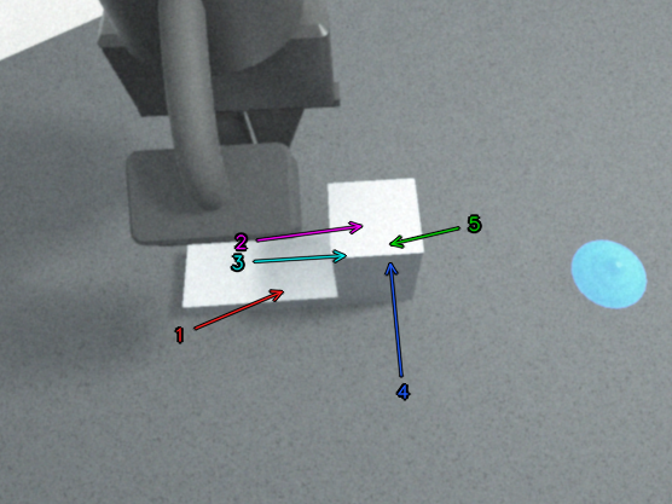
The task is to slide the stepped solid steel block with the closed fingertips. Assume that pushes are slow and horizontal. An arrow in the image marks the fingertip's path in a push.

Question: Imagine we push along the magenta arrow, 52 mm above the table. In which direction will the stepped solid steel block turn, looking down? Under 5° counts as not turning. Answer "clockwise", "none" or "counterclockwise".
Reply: none
